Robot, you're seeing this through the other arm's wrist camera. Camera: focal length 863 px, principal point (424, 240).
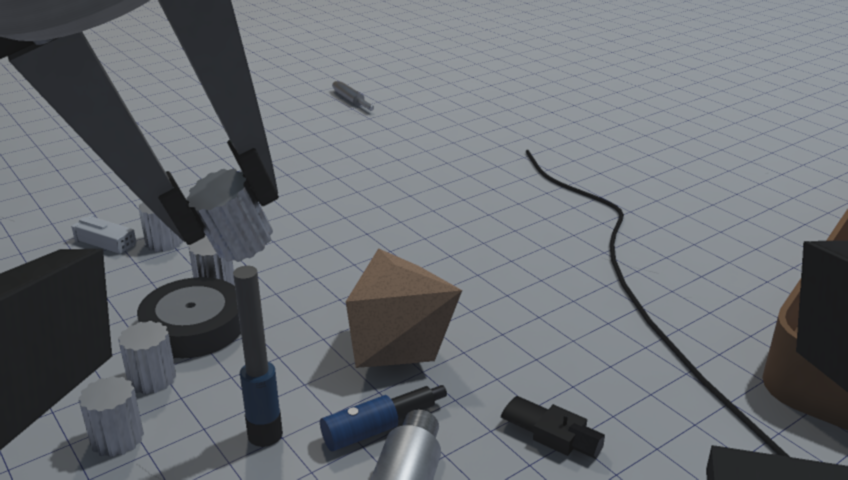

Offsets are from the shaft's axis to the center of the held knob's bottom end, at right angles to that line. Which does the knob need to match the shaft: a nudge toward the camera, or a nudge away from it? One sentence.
It needs a nudge away from the camera.
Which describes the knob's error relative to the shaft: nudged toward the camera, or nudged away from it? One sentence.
It's nudged toward the camera.
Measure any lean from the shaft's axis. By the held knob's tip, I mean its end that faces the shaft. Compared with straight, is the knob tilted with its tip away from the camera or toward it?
It's tilted with its tip away from the camera.
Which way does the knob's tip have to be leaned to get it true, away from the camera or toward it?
Toward
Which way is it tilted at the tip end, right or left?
right
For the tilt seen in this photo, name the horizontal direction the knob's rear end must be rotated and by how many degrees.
Right, 17.2°
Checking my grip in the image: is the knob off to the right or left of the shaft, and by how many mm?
Right, 1.0 mm
